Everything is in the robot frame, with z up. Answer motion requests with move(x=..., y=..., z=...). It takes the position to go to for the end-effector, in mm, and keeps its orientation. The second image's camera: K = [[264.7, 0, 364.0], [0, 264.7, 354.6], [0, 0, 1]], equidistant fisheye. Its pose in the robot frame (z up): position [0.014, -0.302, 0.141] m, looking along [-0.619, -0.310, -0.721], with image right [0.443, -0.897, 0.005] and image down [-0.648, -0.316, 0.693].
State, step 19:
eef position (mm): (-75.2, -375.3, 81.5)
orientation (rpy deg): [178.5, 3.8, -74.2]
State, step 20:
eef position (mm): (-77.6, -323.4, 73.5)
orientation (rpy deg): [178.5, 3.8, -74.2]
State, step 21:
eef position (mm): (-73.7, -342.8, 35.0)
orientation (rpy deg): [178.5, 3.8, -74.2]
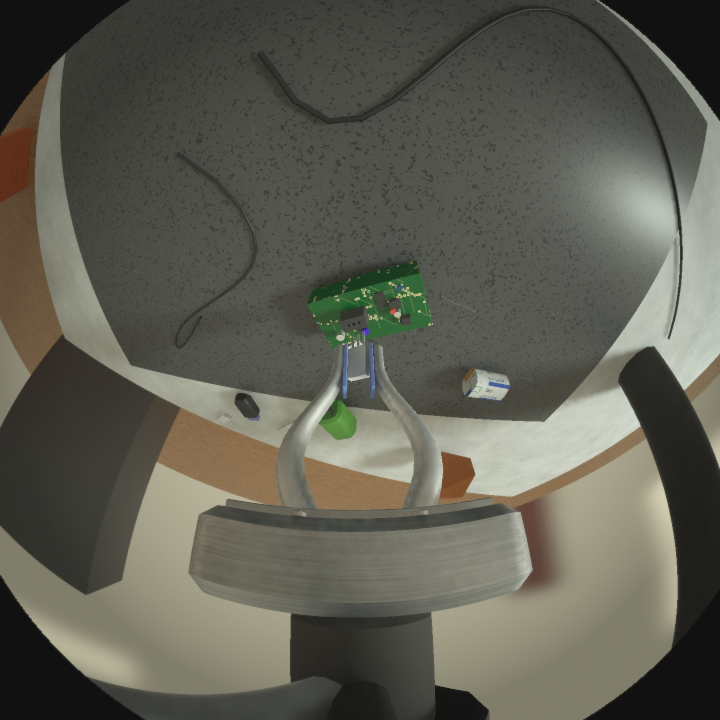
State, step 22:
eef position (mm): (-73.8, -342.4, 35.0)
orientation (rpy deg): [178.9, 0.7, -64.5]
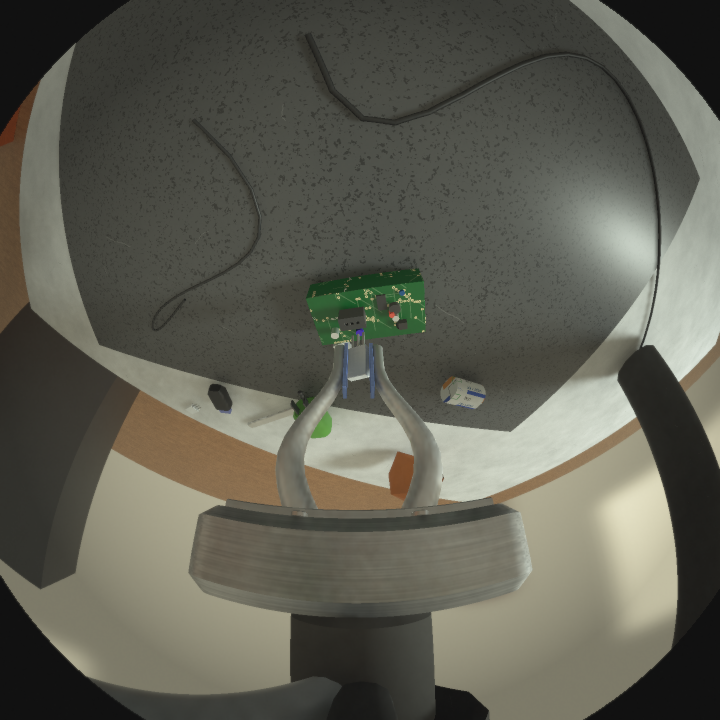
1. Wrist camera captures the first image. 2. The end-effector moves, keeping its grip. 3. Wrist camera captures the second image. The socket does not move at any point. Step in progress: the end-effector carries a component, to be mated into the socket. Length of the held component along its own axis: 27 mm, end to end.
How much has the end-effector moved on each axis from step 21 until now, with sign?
(-0.1, 0.4, 0.0)

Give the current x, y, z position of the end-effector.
(-73.8, -342.4, 35.0)
